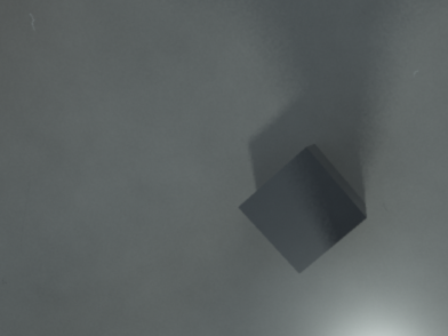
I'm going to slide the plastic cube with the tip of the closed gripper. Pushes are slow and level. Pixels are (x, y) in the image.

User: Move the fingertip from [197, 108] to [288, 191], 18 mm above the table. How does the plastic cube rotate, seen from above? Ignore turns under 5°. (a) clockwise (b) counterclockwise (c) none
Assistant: c
